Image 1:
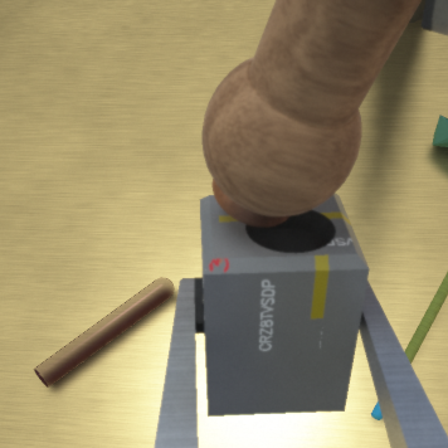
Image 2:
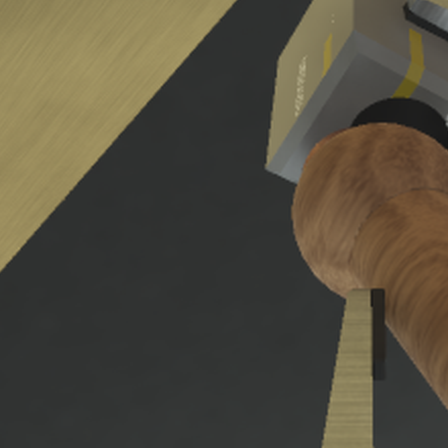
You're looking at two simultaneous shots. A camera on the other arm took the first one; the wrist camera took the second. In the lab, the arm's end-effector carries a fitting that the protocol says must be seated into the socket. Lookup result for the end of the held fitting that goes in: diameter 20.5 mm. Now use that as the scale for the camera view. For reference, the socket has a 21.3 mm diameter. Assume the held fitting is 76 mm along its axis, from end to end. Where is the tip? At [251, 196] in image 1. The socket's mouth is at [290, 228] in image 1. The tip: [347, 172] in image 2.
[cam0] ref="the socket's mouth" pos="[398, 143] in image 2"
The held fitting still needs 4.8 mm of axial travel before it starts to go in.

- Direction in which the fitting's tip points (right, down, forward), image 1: [-0.30, 0.57, 0.77]
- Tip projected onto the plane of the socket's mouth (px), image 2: [347, 159]
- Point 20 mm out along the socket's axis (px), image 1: [296, 148]
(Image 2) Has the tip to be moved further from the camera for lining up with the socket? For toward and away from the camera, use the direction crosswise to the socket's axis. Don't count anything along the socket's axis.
No
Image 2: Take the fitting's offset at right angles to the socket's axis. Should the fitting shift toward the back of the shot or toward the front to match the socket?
Toward the front
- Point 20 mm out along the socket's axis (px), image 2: [402, 202]
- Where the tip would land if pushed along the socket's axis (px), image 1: [251, 214]
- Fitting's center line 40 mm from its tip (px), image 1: [322, 49]
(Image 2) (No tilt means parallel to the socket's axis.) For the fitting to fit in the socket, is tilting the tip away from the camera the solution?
No
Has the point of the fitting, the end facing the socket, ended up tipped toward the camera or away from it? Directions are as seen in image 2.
Away from it
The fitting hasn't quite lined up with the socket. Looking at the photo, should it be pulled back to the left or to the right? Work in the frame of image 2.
It should be pulled back to the right.
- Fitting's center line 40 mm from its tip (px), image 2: [432, 273]
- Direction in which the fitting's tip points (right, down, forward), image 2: [-0.42, -0.54, 0.73]
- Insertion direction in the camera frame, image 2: [-0.04, -0.68, 0.73]
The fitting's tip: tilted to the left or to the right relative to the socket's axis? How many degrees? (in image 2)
Left, 22°
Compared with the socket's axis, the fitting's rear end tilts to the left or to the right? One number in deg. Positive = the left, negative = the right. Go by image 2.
-22
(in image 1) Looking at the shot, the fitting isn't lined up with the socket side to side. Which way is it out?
Left
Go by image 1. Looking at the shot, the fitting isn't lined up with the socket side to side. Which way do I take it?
Right
